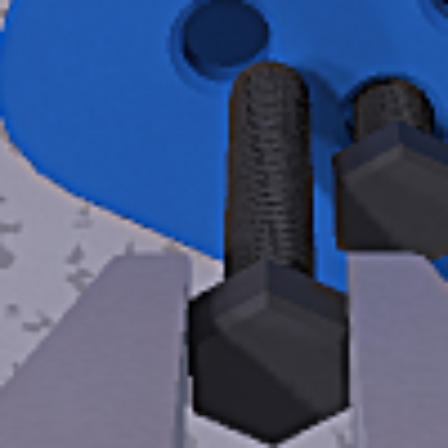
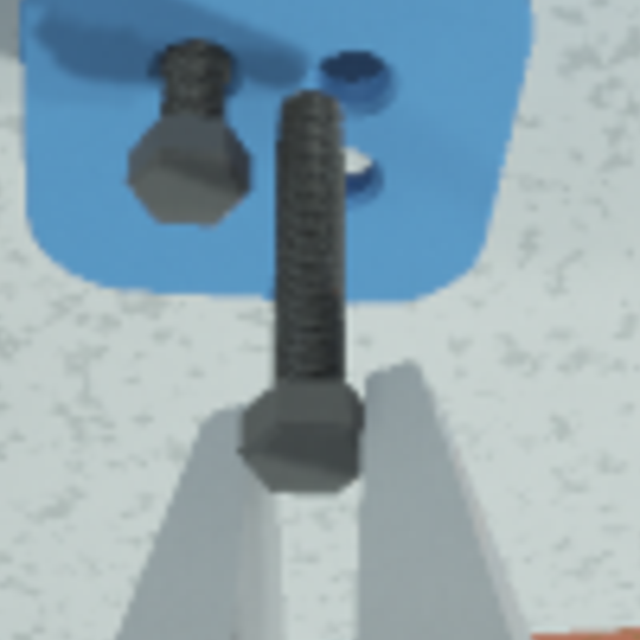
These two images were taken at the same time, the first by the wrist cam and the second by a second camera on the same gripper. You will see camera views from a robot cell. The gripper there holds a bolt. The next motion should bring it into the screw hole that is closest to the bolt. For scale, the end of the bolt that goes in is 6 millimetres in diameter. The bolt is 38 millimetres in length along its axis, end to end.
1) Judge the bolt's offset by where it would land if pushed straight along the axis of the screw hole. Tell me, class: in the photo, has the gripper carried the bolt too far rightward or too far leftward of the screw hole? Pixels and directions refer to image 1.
It has carried it too far rightward.
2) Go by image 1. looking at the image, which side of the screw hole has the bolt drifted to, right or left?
right
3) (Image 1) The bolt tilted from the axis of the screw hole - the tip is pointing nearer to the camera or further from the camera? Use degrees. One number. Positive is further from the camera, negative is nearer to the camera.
0
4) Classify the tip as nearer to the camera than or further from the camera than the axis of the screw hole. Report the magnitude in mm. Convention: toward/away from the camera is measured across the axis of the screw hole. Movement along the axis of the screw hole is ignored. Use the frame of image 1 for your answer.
2 mm further
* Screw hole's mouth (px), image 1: (226, 46)
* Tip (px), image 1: (269, 95)
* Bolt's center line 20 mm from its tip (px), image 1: (269, 226)
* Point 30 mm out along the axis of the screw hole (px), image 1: (218, 242)
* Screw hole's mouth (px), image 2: (352, 84)
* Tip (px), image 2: (310, 111)
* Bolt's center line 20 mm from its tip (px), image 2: (309, 282)
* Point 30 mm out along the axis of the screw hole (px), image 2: (356, 343)
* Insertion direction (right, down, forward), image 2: [0.00, -0.81, 0.58]
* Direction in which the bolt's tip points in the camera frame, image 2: [0.00, -0.81, 0.58]
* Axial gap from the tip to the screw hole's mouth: 4 mm
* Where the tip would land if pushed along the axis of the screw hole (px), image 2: (310, 78)
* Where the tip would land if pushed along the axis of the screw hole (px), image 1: (269, 71)
